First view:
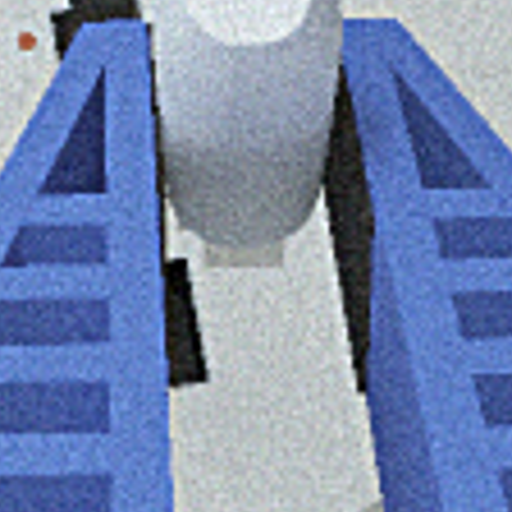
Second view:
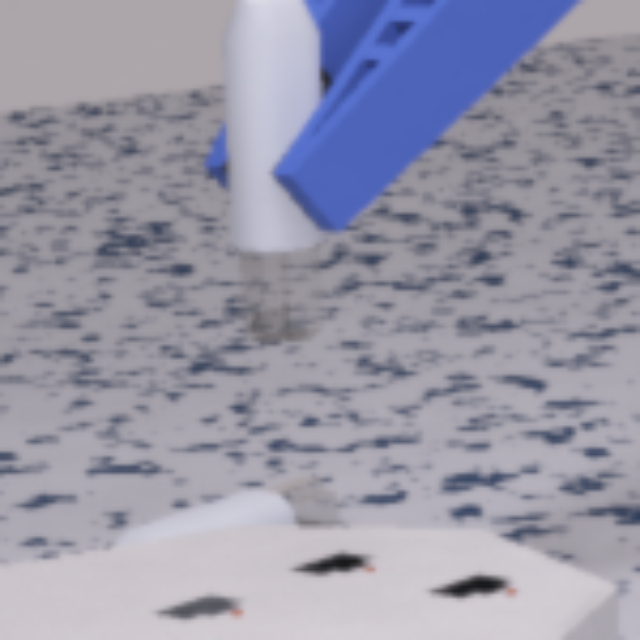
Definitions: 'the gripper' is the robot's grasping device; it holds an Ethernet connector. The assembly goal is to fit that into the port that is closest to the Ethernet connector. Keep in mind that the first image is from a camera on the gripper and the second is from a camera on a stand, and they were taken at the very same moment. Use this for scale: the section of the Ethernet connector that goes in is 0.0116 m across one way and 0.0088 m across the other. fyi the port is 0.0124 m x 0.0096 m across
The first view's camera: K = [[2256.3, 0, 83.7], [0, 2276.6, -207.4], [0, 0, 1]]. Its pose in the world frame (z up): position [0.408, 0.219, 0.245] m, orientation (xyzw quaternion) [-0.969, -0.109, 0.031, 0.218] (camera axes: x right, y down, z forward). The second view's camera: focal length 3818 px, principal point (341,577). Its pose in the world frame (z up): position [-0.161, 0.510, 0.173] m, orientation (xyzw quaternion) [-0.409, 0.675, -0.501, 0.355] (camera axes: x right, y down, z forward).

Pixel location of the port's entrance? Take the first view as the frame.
(160,324)
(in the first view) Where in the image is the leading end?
(240,199)
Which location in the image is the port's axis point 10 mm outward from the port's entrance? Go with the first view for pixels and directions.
(162,301)
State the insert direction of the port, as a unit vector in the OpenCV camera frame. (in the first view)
[0.01, 0.43, 0.90]
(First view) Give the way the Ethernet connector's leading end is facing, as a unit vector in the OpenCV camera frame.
[0.06, 0.42, 0.91]
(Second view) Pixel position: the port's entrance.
(332,564)
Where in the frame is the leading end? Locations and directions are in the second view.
(283,335)
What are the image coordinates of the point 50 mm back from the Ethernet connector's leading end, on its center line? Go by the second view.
(270,30)
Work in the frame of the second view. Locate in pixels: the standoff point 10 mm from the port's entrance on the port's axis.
(327,505)
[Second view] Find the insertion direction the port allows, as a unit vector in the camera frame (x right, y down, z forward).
[0.07, 0.97, 0.25]
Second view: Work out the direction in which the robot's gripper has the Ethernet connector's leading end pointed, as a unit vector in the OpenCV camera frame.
[0.04, 0.96, 0.27]
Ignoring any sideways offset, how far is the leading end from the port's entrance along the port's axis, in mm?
38 mm
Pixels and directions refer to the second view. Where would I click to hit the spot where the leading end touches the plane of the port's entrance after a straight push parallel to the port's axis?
(299,561)
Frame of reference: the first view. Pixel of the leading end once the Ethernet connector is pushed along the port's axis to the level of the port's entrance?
(221,303)
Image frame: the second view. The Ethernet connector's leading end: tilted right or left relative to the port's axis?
left
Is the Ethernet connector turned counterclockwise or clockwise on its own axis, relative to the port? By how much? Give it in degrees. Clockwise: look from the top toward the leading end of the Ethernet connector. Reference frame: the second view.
clockwise, 9°
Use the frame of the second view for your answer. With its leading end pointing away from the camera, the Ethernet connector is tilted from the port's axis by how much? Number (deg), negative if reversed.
2
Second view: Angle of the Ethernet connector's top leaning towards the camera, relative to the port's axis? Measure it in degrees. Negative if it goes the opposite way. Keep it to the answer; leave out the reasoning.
2
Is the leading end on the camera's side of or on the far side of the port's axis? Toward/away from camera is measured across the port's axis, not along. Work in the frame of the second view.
far side
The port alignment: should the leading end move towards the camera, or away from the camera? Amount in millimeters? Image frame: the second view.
towards, 4 mm
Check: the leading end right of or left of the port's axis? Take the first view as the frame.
right
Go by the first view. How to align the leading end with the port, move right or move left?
left
